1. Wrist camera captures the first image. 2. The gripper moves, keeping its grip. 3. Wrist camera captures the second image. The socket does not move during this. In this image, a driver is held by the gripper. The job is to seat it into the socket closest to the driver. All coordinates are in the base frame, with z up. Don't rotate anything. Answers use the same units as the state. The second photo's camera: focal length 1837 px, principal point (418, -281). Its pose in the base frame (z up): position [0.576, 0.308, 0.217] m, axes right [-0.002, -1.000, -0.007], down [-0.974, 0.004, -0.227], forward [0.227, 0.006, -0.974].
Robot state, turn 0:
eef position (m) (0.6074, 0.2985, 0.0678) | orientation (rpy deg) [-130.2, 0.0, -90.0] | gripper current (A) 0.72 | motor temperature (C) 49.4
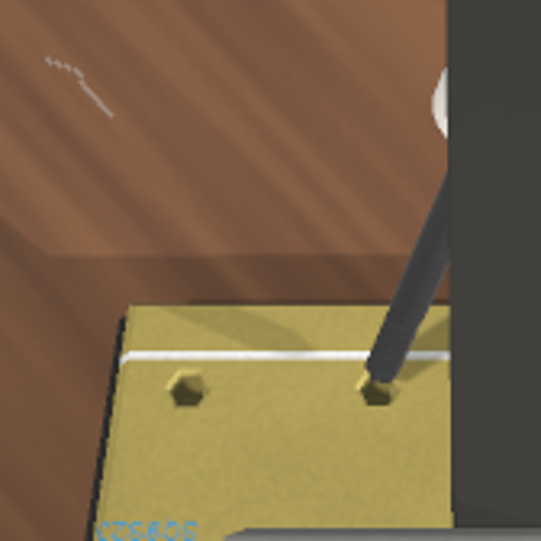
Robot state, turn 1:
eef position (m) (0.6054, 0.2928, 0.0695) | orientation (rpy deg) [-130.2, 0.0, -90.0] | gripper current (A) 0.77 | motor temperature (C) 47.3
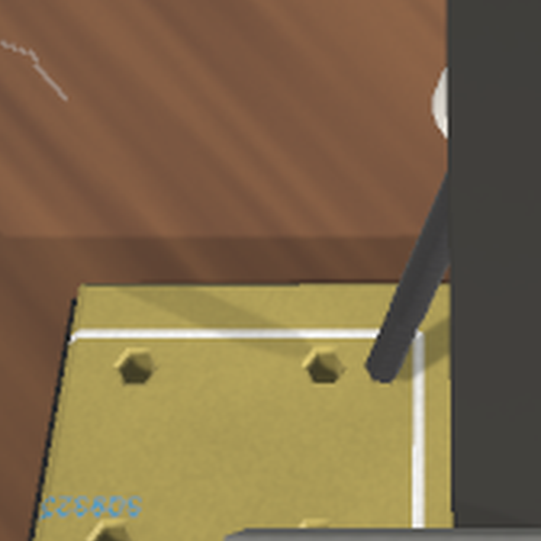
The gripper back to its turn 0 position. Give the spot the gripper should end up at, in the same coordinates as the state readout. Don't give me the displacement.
(0.6074, 0.2985, 0.0678)
